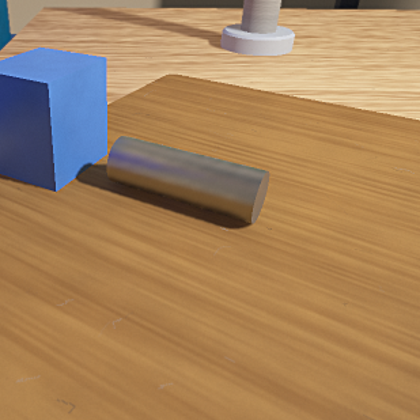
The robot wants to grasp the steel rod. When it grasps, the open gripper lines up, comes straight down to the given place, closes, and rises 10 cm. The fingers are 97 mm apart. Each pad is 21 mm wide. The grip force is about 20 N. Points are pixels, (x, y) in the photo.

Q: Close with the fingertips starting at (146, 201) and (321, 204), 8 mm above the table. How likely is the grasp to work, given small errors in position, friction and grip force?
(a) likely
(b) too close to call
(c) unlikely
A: b
